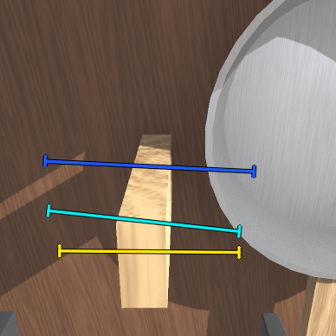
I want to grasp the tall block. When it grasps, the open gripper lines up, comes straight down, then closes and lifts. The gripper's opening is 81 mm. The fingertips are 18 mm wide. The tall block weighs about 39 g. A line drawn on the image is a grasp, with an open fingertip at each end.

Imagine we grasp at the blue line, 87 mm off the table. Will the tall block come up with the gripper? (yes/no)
no
